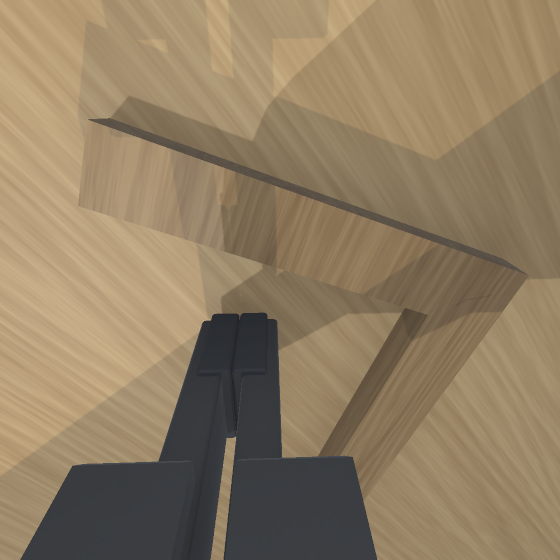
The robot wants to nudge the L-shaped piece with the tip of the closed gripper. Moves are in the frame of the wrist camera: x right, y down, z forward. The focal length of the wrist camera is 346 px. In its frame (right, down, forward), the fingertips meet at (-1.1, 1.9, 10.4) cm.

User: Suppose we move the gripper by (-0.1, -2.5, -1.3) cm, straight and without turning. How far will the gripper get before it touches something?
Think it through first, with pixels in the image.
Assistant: Path of the gripper's tip: (242, 343) to (234, 256)
Height above the table: 0.7 cm to 0.7 cm
After 1.8 cm, a finger hits the L-shaped piece at (260, 261).
Answer: About 1.8 cm
